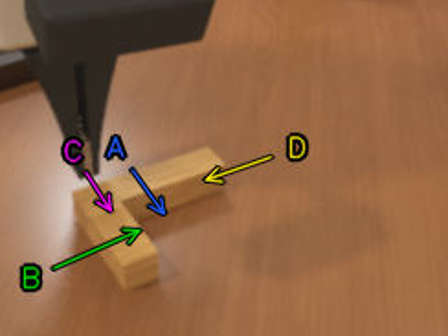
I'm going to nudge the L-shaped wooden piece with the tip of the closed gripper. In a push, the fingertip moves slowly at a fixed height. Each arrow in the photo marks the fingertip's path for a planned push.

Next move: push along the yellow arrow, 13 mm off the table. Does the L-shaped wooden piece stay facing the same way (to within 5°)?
Yes.
